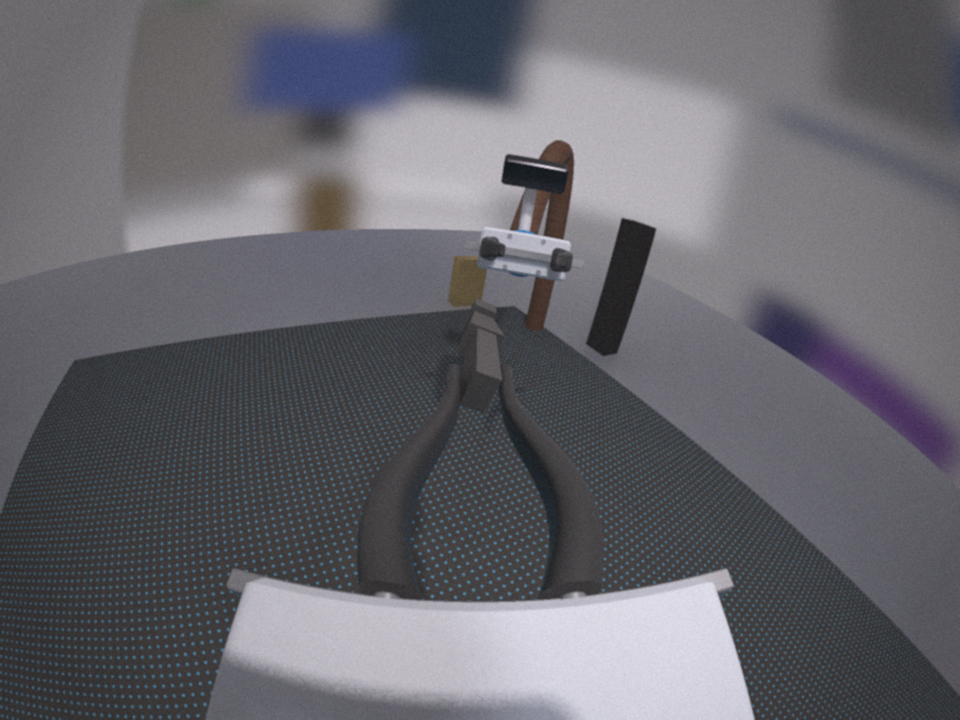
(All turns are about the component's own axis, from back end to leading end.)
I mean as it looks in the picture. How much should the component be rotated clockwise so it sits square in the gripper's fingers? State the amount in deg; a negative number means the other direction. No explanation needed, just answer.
-24
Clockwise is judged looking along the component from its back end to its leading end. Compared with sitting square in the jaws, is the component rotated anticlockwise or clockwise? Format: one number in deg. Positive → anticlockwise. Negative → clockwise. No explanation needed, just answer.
-24
